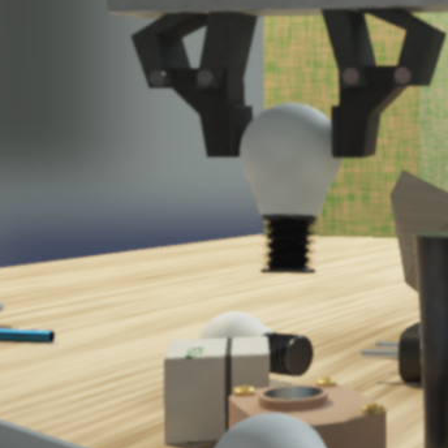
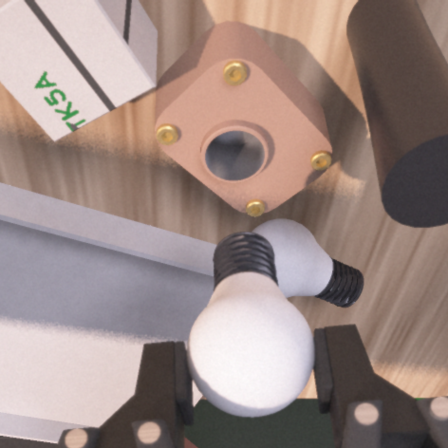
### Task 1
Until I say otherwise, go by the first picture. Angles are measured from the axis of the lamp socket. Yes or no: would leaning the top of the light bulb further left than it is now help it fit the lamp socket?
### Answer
yes
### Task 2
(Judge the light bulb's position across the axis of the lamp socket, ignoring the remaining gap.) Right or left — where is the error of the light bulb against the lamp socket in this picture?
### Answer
Left
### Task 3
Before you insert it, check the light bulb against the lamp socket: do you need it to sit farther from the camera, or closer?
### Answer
Farther
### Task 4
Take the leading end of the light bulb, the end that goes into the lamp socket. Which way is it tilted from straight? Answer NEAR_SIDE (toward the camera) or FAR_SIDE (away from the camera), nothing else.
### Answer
NEAR_SIDE
